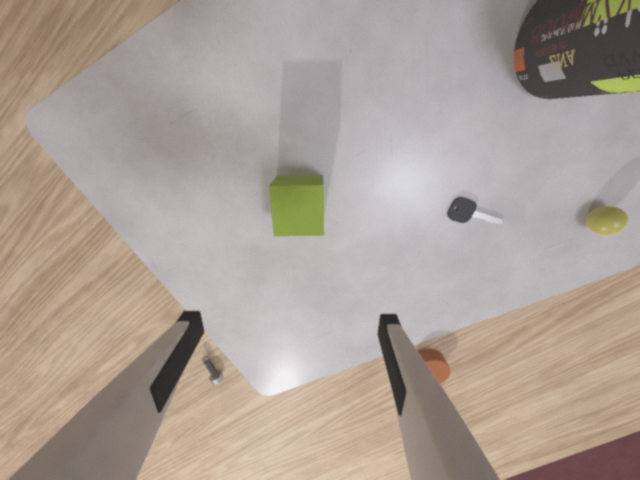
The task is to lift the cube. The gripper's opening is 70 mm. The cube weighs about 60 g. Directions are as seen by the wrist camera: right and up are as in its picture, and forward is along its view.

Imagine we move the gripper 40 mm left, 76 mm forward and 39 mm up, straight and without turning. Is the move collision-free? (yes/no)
yes

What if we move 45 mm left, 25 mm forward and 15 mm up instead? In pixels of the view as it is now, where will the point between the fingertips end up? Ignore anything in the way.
[205, 275]

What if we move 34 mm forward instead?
[297, 303]
